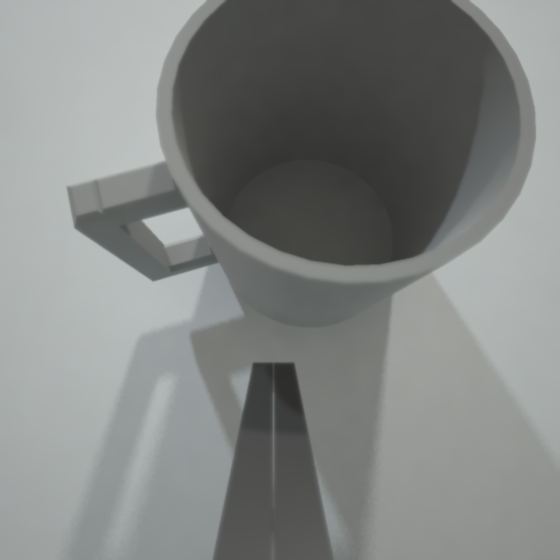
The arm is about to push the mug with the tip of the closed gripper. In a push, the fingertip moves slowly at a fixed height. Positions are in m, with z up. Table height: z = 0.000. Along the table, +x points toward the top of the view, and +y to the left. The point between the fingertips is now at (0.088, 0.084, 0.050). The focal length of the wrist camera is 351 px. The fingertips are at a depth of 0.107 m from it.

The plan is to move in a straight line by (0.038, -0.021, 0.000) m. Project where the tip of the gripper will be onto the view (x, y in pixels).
(336, 251)

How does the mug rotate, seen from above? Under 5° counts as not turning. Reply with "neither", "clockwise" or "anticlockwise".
anticlockwise

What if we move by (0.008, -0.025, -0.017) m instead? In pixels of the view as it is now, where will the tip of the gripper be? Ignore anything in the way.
(343, 346)

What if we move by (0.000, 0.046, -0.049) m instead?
(168, 368)

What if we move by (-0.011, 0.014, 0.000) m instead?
(227, 410)

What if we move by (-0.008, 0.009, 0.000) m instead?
(244, 399)

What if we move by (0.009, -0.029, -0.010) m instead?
(359, 343)

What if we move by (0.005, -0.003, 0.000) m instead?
(283, 355)

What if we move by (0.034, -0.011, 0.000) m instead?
(308, 263)
